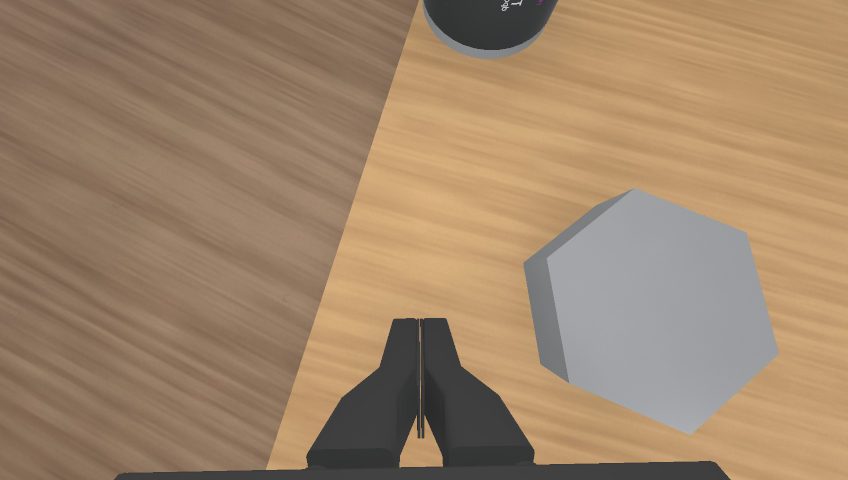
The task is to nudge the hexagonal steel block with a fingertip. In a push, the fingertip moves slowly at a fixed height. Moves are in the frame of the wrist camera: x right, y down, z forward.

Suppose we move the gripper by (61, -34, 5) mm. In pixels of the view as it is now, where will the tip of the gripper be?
(601, 236)

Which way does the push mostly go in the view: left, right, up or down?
right

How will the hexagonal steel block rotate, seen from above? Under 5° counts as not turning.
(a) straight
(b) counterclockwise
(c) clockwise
c

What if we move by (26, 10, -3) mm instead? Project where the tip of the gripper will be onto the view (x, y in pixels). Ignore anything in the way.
(503, 375)

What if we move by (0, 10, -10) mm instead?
(419, 387)

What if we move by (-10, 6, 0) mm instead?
(388, 361)
